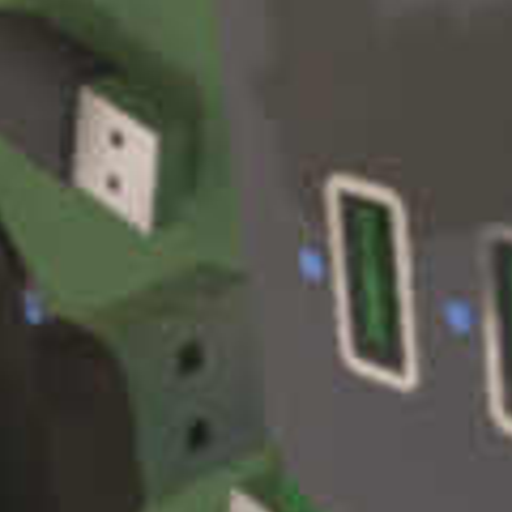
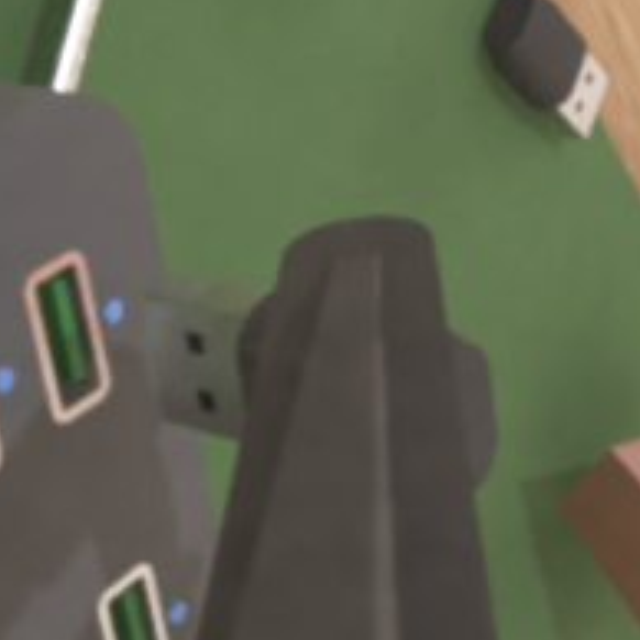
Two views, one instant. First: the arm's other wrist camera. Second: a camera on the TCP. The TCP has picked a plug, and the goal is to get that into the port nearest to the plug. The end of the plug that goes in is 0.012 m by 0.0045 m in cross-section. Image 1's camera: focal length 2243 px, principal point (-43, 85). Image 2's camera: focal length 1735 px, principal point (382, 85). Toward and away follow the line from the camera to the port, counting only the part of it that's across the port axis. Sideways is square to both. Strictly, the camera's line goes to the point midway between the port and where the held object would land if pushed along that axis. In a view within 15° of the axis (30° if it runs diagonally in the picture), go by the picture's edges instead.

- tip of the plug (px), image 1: (237, 352)
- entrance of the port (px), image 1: (372, 282)
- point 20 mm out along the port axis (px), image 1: (141, 397)
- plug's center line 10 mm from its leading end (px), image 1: (117, 412)
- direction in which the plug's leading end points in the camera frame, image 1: [0.80, -0.30, 0.52]
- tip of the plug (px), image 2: (168, 346)
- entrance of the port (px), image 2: (68, 337)
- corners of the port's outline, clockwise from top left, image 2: (32, 285), (74, 260), (102, 386), (62, 413)
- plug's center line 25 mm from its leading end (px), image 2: (412, 408)
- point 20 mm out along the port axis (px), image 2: (241, 382)
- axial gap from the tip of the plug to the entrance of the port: 1.12 cm
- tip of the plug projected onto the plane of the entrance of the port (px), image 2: (75, 322)
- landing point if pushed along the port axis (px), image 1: (361, 290)
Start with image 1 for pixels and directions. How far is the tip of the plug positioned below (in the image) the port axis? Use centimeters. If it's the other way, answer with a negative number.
+0.01
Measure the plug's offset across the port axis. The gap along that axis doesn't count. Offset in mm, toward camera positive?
-1.4 mm
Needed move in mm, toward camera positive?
1.4 mm
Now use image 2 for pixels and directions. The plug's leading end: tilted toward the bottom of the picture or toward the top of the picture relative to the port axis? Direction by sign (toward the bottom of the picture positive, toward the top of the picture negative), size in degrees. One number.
0.0
